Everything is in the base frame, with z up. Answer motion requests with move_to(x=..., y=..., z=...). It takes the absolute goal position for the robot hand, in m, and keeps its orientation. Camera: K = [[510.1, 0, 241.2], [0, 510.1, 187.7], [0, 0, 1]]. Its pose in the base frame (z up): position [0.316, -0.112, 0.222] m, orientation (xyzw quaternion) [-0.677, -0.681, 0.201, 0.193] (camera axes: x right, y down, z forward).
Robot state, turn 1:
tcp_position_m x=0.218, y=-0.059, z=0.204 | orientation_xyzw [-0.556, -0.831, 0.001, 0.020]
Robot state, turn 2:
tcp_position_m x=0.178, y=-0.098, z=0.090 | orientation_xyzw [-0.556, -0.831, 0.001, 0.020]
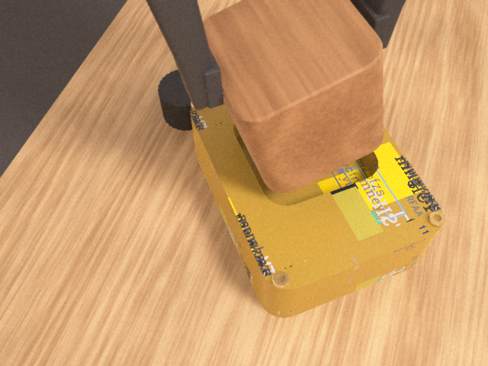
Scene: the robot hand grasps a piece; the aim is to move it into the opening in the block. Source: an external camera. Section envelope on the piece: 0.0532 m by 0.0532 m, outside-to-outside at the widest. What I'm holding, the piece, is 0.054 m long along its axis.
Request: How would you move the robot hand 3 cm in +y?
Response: move_to(x=0.178, y=-0.068, z=0.090)
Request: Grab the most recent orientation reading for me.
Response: [-0.556, -0.831, 0.001, 0.020]
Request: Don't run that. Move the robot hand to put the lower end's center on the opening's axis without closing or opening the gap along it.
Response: move_to(x=0.176, y=-0.097, z=0.090)
